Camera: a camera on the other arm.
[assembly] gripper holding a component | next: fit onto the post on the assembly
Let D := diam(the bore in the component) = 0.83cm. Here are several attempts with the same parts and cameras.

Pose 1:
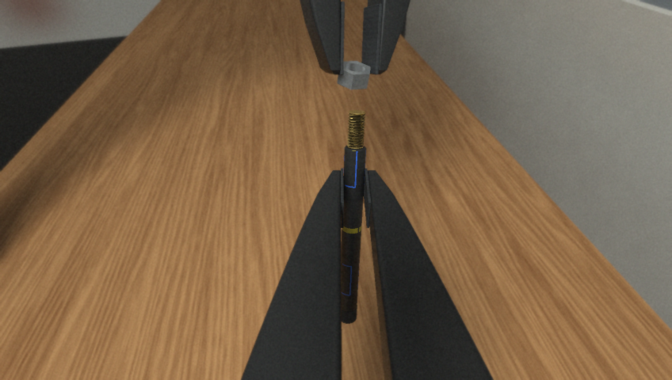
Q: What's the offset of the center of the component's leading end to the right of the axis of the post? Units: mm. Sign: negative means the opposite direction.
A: -2.5
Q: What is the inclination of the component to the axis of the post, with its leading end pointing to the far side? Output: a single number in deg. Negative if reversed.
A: 18
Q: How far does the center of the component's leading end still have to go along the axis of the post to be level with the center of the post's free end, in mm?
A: 12.8 mm

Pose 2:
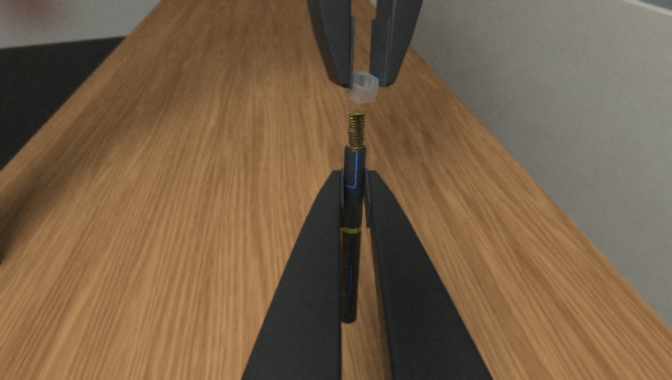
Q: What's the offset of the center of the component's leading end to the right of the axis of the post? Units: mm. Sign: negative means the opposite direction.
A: 1.2
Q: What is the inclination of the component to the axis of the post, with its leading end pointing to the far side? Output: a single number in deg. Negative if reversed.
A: 28
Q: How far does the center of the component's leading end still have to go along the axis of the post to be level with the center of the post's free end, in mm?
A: 8.1 mm

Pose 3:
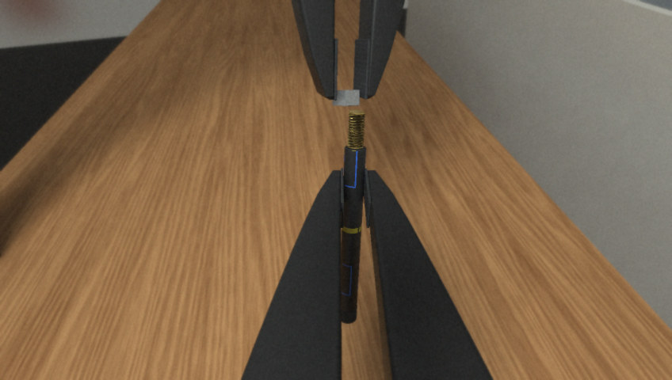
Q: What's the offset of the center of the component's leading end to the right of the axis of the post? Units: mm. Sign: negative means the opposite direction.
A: -5.1
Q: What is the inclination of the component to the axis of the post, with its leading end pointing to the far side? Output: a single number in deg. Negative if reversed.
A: -5
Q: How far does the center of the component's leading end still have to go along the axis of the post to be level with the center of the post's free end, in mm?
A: 0.8 mm

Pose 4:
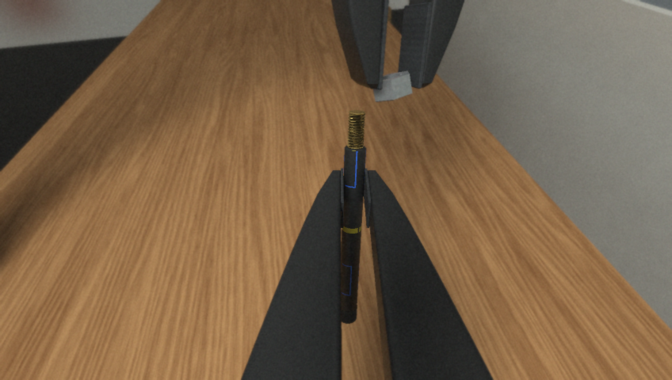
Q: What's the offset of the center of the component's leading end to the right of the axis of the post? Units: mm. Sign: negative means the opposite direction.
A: 14.0
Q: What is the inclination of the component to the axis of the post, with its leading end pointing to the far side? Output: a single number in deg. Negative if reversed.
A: 3
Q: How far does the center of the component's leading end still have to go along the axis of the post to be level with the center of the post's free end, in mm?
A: 11.8 mm

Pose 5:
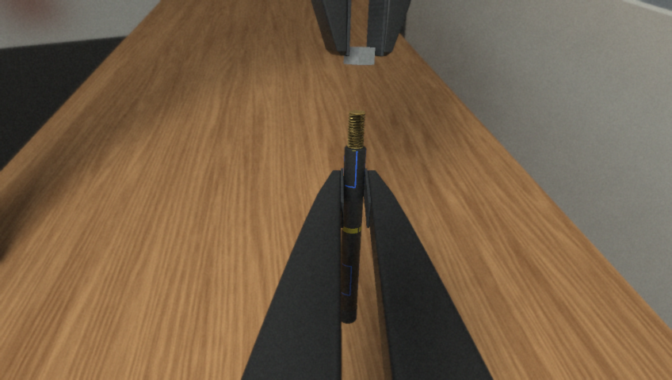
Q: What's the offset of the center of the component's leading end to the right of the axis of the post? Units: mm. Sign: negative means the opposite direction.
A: 0.0
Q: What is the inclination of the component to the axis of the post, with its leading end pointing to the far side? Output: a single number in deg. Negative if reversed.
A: 0
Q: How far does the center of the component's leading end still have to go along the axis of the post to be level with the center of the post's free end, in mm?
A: 20.2 mm

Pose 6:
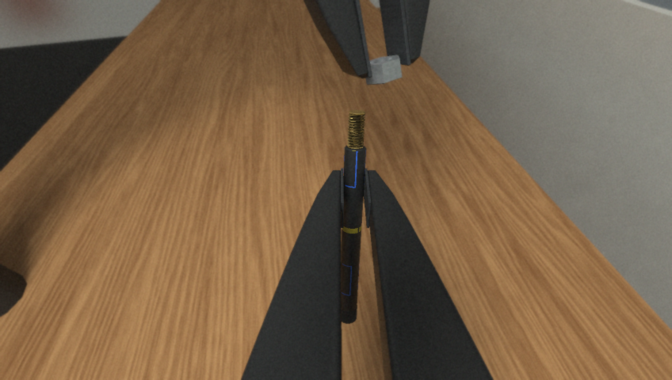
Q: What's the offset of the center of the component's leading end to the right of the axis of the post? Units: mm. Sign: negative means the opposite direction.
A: 10.2
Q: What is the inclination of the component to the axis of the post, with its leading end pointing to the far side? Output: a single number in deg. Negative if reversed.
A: 6
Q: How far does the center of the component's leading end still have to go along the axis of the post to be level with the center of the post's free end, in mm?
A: 16.6 mm
